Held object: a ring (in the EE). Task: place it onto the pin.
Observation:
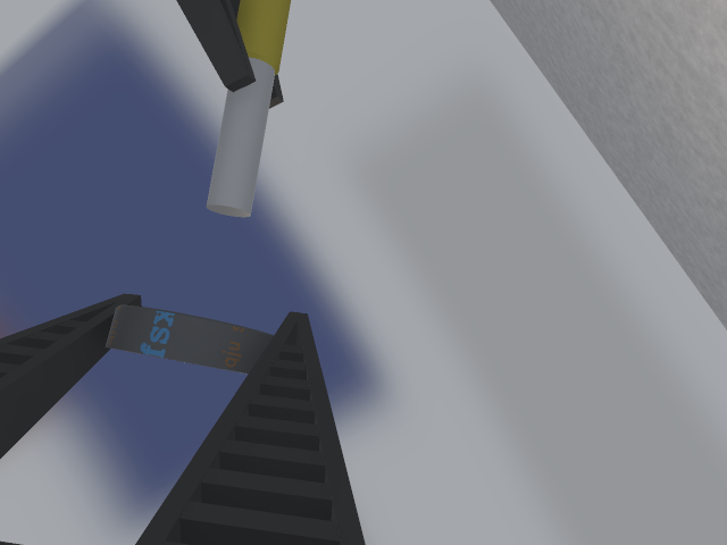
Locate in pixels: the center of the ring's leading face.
[202, 323]
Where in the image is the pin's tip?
[228, 211]
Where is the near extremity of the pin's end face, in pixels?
[229, 206]
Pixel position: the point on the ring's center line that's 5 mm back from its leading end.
[195, 353]
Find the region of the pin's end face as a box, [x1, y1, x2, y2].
[206, 204, 250, 217]
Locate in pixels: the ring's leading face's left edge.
[117, 306]
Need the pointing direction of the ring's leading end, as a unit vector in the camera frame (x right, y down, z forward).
[0.18, -0.96, 0.21]
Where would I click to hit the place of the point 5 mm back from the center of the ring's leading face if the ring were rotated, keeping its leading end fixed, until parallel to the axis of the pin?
[197, 353]
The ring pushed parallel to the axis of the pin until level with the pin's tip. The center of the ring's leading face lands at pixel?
[221, 215]
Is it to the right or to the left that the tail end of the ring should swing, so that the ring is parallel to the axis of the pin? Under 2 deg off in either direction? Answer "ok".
right
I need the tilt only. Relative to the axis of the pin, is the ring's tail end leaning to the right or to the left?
left
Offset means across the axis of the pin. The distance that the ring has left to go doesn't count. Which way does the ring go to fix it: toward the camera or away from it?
Toward the camera, 5 mm.
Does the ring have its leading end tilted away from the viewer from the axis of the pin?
yes
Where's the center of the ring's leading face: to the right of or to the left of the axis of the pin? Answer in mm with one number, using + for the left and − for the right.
1
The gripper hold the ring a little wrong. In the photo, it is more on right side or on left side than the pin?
Left side
